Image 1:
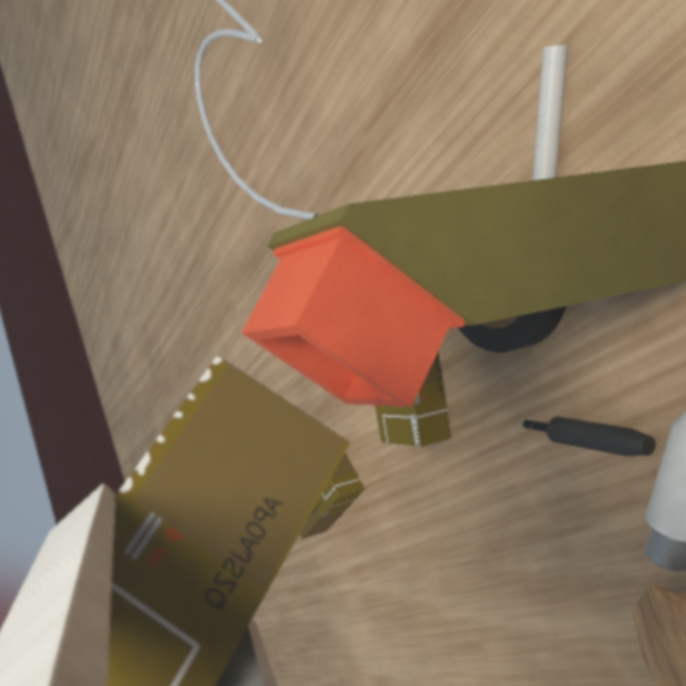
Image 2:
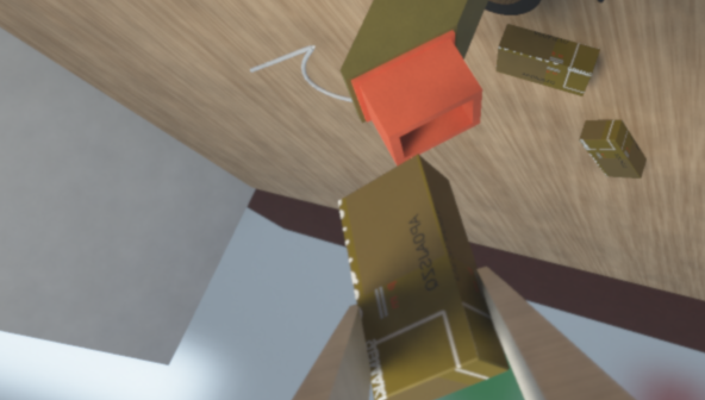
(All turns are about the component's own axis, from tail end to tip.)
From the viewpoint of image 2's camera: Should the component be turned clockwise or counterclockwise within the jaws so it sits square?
Clockwise
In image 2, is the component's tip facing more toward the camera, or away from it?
Away
